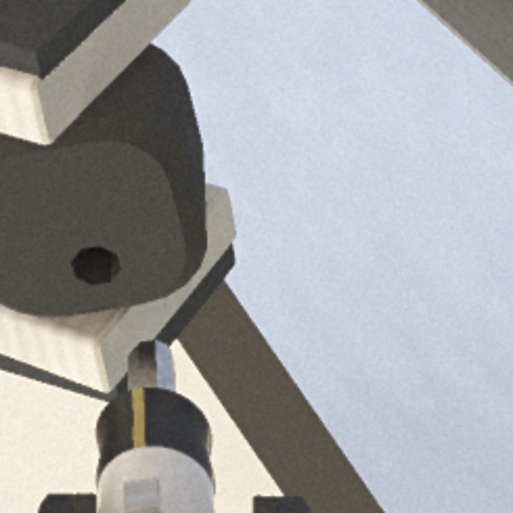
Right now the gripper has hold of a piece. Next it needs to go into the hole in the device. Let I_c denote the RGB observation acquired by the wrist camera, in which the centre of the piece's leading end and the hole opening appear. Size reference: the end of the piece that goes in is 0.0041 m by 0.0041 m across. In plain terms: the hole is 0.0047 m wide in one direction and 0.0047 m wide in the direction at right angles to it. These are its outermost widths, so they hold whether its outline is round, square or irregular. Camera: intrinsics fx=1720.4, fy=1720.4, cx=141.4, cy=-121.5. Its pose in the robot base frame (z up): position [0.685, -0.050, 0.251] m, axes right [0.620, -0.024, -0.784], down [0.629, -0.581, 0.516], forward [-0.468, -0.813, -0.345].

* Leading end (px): (150, 352)
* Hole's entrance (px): (96, 265)
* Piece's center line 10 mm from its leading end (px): (154, 441)
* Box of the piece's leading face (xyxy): [132, 339, 169, 365]
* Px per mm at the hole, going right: 10.0
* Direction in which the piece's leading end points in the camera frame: [-0.03, -0.54, 0.84]
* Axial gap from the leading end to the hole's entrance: 13.5 mm
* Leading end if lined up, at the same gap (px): (90, 360)
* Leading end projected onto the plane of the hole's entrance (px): (151, 257)
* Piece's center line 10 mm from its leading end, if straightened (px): (150, 432)
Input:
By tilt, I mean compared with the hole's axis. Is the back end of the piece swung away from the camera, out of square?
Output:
Yes
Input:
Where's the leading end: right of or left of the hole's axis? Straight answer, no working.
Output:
Right
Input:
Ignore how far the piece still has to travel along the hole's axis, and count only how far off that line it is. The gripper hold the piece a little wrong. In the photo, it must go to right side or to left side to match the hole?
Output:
Left side
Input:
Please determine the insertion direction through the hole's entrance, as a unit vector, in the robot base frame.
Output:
[-0.69, -0.46, -0.55]
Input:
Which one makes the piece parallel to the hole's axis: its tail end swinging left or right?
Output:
Left
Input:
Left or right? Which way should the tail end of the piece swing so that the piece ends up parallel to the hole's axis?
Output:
Left
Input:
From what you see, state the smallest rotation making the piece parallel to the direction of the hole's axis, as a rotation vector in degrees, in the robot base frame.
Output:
[-3, -2, 5]
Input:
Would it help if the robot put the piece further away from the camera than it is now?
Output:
Yes
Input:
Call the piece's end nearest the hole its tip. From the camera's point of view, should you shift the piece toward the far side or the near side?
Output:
The far side
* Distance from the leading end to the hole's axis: 5.7 mm
